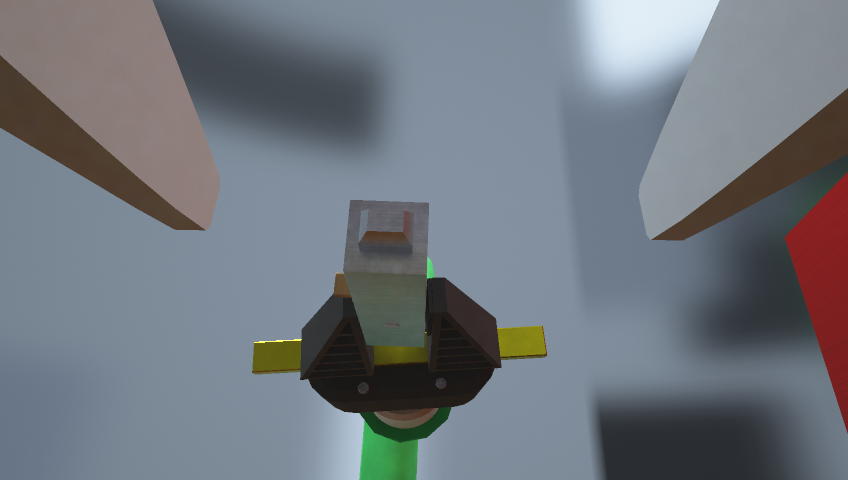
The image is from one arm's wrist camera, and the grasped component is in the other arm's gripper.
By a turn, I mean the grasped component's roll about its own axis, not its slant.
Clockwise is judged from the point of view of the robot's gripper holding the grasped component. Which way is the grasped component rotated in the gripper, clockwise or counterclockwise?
Counterclockwise
